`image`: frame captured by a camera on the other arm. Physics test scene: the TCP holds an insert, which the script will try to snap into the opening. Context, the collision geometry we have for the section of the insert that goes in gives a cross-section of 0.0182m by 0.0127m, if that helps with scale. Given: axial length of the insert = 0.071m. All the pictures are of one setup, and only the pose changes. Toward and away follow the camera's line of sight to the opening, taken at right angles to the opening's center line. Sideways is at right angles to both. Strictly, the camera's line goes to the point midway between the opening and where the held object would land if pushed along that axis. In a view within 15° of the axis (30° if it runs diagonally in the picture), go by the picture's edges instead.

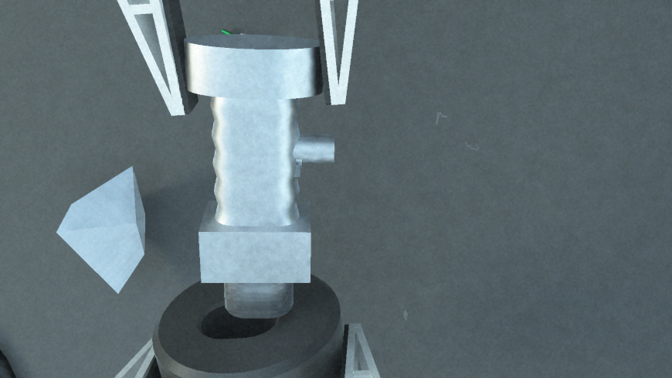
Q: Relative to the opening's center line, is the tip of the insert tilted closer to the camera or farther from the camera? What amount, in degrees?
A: Closer, 4.1°
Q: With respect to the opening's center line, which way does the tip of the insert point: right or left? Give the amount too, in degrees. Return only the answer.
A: Left, 8.1°

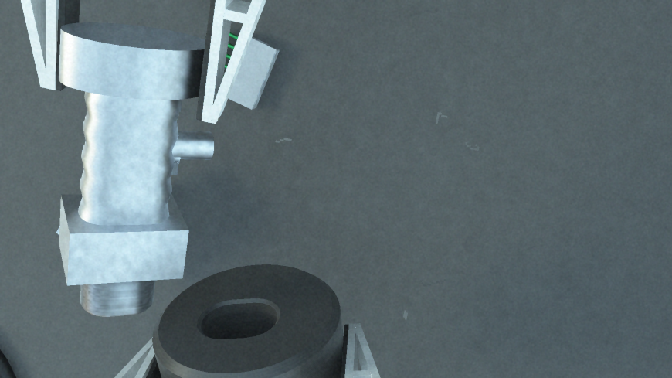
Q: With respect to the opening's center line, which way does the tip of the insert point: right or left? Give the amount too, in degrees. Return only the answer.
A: Left, 17.0°

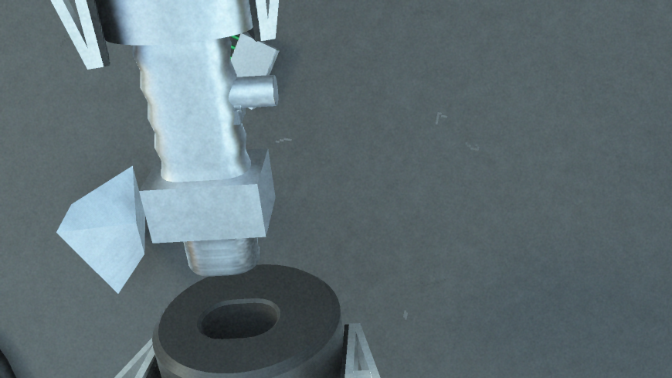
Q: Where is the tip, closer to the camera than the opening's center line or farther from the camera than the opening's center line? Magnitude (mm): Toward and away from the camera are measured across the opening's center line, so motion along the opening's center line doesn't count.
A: Closer, 1 mm
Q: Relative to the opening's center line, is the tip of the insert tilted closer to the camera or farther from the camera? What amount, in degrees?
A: 0.0°
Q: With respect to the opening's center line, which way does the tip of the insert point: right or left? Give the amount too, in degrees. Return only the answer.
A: Left, 0.2°

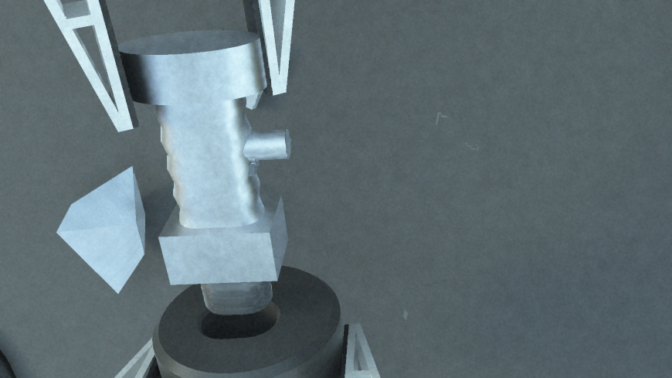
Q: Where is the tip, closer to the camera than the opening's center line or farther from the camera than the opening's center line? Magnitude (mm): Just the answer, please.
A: Farther, 1 mm
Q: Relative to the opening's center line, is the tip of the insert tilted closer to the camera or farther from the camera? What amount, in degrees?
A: 0.0°
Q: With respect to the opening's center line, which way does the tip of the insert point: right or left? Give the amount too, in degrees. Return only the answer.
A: 0.0°

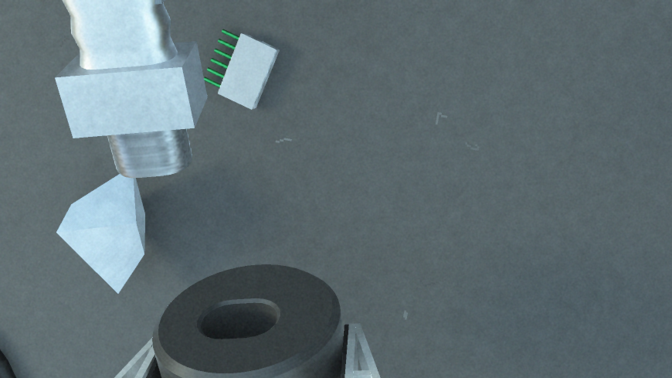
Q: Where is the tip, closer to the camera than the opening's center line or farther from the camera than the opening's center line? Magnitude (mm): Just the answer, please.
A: Farther, 7 mm
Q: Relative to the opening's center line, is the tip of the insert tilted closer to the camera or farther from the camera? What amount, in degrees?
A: 0.0°
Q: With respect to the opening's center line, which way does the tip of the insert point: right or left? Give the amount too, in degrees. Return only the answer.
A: 0.0°

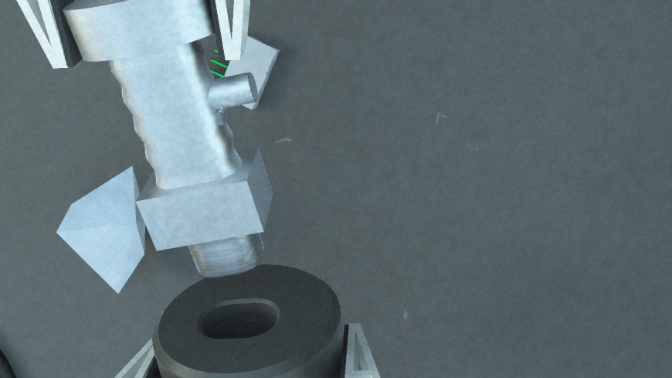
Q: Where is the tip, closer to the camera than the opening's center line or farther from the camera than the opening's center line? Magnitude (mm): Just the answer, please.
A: Farther, 2 mm
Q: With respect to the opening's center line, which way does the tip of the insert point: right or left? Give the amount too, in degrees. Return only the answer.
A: Right, 7.4°

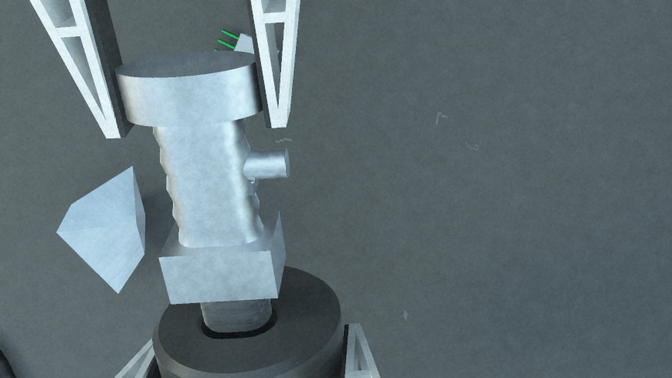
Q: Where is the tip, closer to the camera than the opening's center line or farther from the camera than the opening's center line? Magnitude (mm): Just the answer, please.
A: 0 mm
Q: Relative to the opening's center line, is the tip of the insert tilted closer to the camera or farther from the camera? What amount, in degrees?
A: 0.0°
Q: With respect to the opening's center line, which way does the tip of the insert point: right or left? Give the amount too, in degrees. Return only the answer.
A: 0.0°

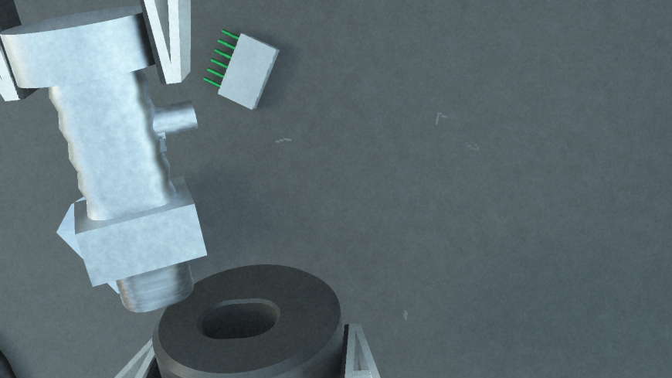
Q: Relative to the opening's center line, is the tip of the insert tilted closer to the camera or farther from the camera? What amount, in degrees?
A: Closer, 3.7°
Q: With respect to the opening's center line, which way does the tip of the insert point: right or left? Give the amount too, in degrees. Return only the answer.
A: Right, 1.2°
